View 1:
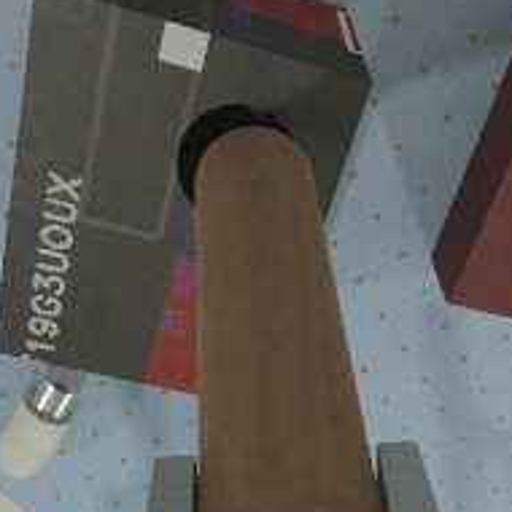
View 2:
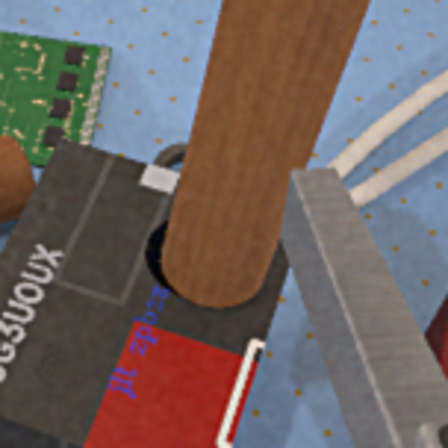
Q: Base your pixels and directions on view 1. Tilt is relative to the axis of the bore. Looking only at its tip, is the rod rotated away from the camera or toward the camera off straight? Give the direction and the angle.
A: Toward the camera, 2°
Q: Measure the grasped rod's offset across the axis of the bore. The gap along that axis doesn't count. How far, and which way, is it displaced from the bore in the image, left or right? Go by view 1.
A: 4 mm right
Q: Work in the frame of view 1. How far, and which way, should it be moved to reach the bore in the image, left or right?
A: 4 mm left
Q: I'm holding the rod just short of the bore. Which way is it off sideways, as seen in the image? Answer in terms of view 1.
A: Right.
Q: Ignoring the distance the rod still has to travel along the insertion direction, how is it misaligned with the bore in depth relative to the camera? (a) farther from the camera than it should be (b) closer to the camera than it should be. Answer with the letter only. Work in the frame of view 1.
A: a
